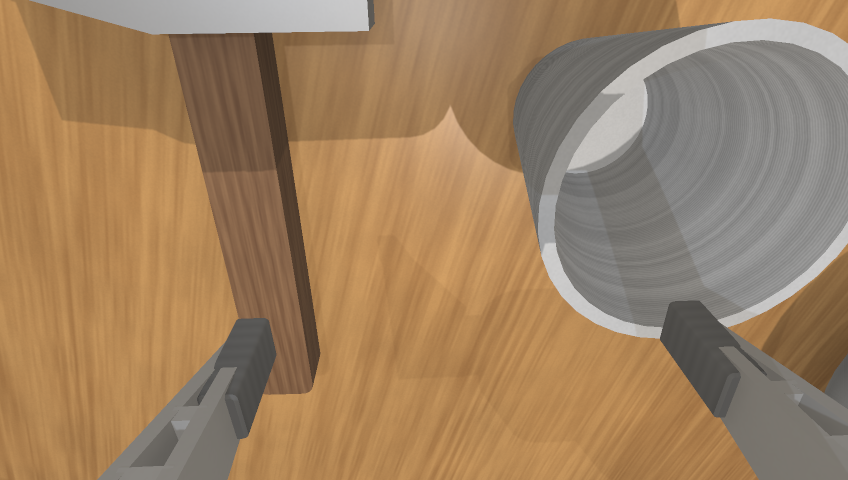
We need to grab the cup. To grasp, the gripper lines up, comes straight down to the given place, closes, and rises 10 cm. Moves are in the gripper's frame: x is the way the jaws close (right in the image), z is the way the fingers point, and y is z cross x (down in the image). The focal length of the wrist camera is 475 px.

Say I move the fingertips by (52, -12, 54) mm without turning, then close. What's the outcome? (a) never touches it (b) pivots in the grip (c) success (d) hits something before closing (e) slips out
c
